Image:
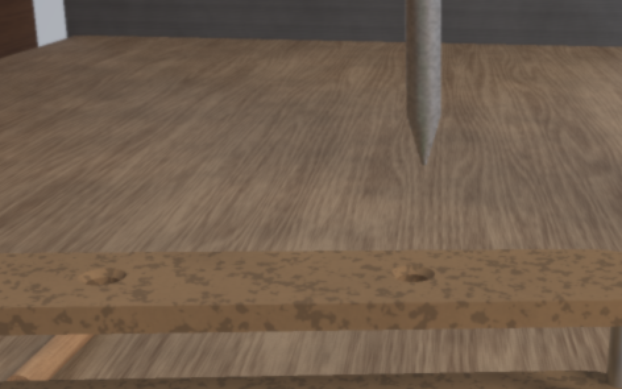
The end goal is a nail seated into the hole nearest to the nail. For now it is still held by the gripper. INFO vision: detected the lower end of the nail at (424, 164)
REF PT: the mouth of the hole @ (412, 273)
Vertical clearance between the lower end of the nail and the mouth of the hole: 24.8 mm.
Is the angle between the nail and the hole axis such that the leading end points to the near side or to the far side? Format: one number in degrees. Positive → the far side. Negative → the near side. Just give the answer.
2
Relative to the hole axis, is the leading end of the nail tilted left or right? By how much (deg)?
right, 1 deg
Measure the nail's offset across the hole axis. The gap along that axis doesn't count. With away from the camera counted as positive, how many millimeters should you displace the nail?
17.5 mm
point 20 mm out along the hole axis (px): (413, 165)
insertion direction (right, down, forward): [-0.02, 0.95, 0.30]
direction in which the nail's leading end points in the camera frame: [0.00, 0.94, 0.34]
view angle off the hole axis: 69 deg
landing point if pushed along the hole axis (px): (421, 312)
